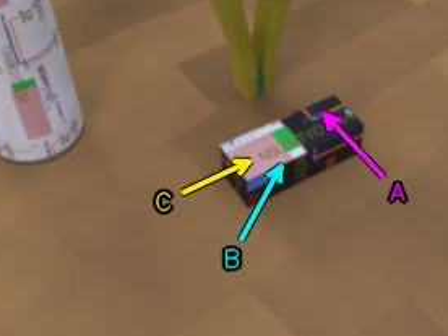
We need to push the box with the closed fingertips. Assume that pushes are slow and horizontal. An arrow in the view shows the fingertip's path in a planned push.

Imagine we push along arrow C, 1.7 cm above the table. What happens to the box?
It slides along with almost no turn.
